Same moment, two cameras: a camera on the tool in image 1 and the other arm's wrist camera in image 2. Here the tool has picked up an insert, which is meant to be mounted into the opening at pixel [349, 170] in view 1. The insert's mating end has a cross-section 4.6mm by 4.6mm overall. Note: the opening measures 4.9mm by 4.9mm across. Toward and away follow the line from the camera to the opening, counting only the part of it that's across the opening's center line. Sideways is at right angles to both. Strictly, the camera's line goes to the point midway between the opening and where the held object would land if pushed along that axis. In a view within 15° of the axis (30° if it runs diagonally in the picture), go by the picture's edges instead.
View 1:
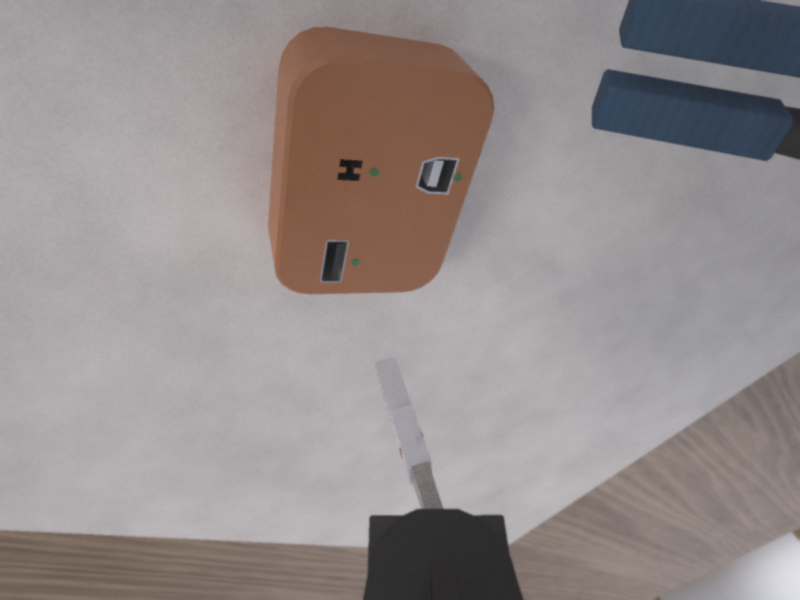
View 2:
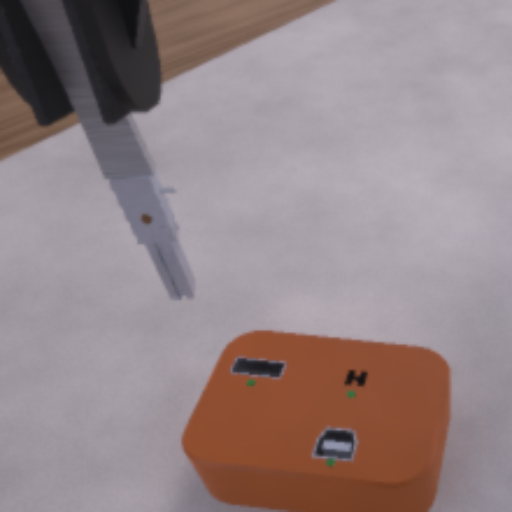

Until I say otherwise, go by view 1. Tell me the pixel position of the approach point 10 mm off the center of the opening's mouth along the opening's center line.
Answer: [360, 196]
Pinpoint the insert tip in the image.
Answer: [384, 364]
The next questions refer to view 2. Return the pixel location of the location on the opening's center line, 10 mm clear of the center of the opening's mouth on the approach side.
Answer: [350, 349]
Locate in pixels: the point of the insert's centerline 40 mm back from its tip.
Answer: [91, 84]
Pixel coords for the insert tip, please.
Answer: [185, 293]
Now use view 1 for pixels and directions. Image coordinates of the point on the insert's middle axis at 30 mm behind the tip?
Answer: [427, 493]
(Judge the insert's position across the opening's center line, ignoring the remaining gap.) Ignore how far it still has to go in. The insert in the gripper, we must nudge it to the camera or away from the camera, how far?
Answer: To the camera, 30 mm.
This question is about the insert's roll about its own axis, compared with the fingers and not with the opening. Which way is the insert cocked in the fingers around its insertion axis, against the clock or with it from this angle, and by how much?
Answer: Against the clock, 5°
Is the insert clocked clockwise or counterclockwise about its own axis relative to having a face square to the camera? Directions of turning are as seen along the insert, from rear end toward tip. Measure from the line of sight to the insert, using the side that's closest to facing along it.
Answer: clockwise
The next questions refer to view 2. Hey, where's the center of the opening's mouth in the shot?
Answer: [356, 378]
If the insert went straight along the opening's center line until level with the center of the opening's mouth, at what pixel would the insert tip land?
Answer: [226, 385]
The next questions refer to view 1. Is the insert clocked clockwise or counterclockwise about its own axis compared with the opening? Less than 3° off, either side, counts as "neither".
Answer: counterclockwise
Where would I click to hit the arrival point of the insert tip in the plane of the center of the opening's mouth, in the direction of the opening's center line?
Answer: [357, 279]
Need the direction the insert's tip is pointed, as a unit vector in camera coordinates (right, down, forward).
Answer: [-0.27, -0.68, 0.68]
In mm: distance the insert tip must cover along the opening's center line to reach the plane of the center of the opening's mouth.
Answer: 28 mm
